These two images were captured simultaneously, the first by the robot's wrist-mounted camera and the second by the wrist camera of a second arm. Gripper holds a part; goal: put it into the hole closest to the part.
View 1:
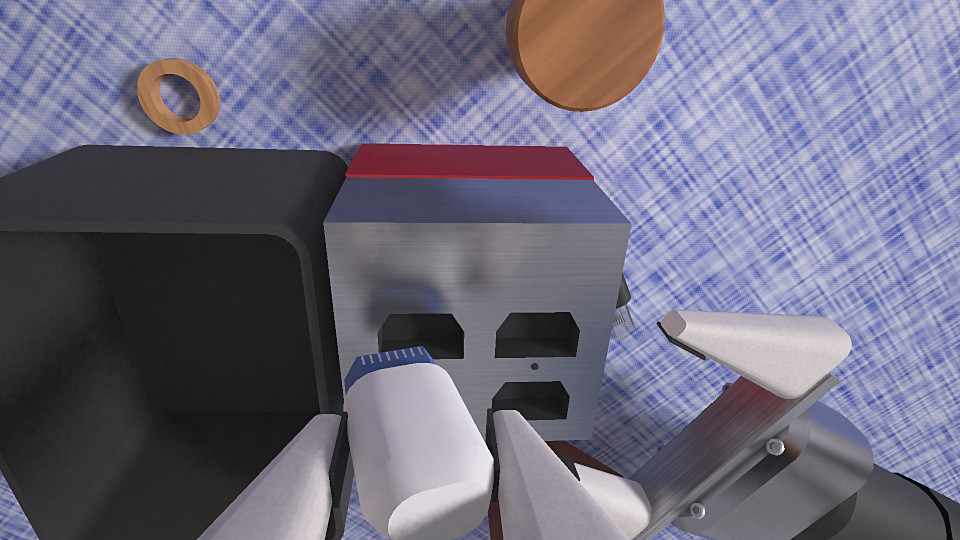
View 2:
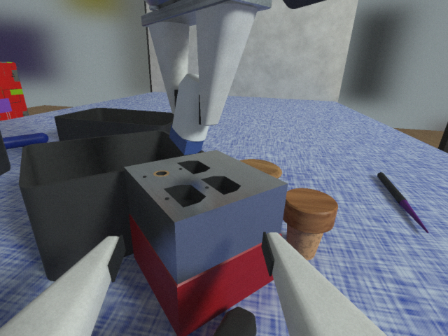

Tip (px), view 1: [391, 375]
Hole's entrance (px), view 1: [421, 337]
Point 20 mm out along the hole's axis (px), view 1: [418, 391]
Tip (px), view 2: [186, 145]
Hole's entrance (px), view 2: [194, 166]
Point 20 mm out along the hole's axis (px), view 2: [194, 134]
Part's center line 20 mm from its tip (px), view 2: [192, 115]
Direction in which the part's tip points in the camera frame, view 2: [-0.26, 0.82, 0.51]
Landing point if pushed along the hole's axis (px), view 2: [186, 163]
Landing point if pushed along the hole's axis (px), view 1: [395, 344]
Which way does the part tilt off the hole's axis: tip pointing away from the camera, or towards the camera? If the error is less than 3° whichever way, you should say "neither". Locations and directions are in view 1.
Away
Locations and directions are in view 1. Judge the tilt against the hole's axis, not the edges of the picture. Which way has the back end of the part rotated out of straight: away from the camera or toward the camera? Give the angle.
Toward the camera, 6°
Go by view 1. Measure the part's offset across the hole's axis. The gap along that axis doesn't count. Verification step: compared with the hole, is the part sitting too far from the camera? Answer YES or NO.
YES
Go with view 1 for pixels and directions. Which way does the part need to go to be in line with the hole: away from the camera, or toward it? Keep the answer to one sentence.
It needs to go toward the camera.
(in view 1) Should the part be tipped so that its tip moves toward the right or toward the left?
Its tip should move toward the right.
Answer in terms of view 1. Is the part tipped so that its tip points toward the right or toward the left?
Its tip points toward the left.
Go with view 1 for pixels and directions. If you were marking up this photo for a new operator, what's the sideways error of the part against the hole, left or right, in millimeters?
Left, 6 mm
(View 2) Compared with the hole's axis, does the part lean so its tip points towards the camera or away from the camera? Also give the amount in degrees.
11° away
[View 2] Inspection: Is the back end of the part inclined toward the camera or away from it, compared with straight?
The back end is inclined 11° toward the camera.
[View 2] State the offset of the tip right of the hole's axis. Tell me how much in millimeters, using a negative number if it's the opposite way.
-5
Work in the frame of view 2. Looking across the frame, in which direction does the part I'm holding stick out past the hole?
To the left.
